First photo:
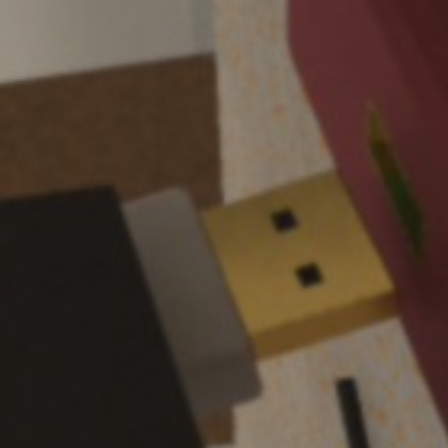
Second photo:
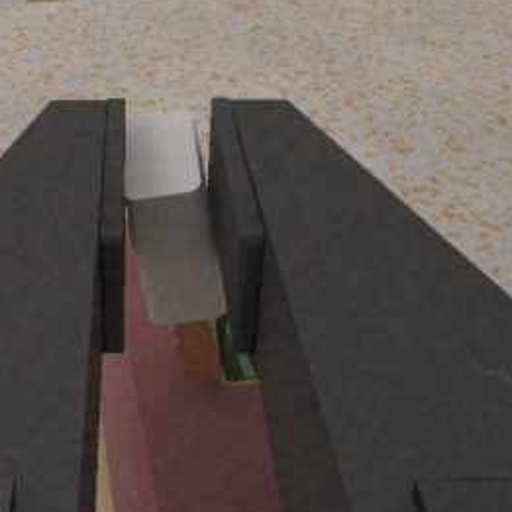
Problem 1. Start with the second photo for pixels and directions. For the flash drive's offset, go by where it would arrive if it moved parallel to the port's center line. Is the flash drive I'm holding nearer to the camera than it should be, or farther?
It's nearer than it should be.
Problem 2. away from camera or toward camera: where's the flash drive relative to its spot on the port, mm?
toward camera, 2.6 mm
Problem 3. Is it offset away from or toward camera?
Toward
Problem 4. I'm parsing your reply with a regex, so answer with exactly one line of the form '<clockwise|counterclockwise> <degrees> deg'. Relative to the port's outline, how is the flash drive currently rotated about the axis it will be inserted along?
clockwise 8 deg
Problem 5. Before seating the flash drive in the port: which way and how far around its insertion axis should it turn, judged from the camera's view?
counterclockwise 8°
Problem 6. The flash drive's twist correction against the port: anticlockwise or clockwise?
The twist correction is anticlockwise.
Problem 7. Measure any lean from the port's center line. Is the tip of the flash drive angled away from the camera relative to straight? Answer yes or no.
yes
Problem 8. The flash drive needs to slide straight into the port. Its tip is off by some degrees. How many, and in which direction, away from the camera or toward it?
7 degrees, away from the camera.
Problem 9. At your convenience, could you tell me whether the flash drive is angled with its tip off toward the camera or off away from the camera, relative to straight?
Away
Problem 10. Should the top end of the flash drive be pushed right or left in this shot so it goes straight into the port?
Right.
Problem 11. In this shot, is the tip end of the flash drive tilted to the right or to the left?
It's tilted to the right.
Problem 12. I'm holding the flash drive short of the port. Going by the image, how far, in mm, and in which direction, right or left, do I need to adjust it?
4.3 mm, right
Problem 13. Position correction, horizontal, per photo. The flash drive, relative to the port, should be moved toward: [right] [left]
Right
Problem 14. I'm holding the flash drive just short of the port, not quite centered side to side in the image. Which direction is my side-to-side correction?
Rightward.
